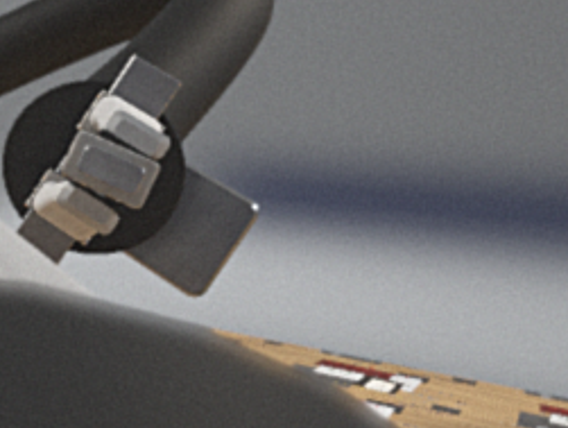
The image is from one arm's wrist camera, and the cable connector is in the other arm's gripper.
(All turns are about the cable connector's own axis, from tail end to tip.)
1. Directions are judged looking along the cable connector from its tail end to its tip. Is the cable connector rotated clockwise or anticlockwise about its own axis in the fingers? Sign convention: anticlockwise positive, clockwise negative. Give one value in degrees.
-8
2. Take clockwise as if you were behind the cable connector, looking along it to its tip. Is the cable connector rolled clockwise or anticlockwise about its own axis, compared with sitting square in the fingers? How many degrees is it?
clockwise, 8 deg
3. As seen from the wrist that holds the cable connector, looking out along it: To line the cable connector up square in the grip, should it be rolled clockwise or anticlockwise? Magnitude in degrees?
anticlockwise, 8 deg
